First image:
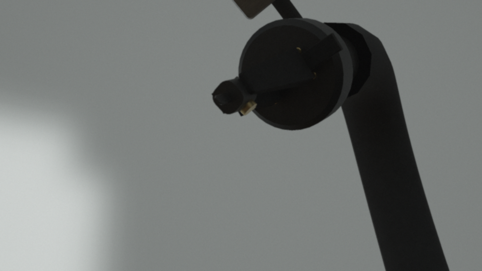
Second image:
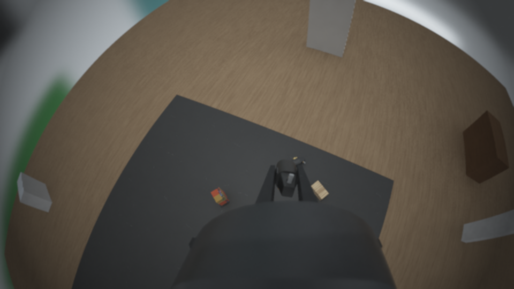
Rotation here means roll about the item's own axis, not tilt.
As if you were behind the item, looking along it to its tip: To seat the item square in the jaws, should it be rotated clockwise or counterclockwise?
counterclockwise
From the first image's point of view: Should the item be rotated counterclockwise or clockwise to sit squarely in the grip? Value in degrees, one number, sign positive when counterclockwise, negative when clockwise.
-13
